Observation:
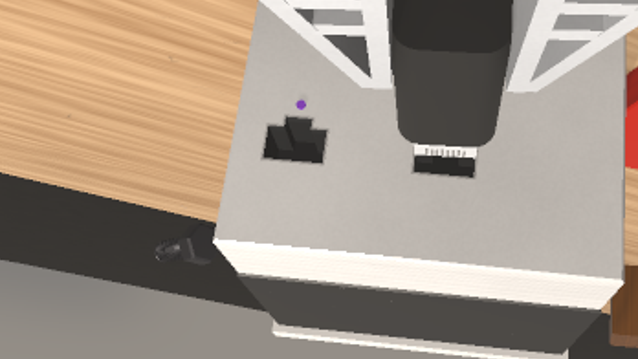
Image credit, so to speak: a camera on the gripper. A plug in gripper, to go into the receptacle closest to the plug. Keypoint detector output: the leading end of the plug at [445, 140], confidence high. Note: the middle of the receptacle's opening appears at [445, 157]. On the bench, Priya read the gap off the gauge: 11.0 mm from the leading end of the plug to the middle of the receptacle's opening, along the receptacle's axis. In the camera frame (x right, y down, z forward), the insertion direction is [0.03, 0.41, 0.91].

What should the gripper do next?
It's lined up and straight, so guide it straight in.
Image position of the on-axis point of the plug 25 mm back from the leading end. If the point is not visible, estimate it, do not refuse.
[448, 89]
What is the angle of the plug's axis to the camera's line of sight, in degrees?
20
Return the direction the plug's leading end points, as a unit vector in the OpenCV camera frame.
[0.03, 0.41, 0.91]
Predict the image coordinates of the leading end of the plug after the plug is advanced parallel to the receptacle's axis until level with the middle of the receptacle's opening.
[444, 158]
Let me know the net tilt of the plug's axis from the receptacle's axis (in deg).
0
